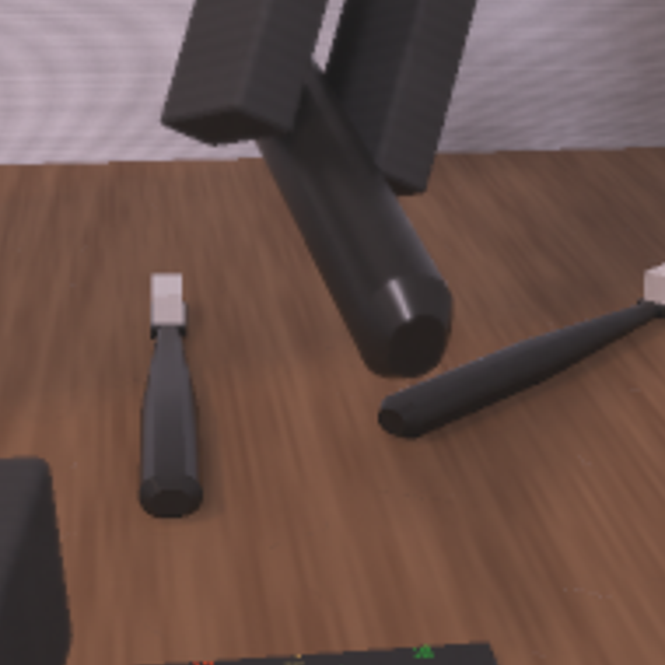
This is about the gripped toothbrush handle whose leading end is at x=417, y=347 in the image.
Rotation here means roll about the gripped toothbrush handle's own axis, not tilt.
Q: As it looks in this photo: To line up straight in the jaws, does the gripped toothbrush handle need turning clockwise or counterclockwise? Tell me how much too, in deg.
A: Clockwise, 28.6°

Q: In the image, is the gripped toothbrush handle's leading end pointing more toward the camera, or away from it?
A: Toward

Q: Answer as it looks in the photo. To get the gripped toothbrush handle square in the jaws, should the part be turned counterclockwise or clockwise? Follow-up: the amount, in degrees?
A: Clockwise, 28.6°
